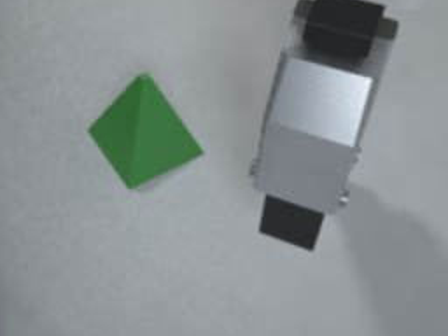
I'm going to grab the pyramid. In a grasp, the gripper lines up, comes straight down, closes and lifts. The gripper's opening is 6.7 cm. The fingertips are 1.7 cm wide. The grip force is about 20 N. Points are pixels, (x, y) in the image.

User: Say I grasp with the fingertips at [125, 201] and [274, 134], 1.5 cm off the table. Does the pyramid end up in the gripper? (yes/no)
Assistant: no
